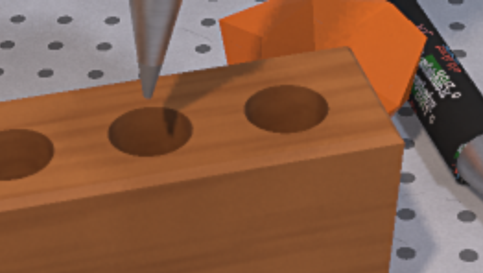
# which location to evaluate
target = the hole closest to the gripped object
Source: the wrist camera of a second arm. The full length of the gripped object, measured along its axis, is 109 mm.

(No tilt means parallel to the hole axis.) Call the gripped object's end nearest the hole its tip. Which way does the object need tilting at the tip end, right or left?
Right

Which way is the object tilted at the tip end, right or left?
Left

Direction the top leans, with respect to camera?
Away from the camera.

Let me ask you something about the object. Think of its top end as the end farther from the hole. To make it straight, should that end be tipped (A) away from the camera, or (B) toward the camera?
B

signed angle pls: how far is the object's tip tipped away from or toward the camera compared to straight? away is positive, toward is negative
-4.4°
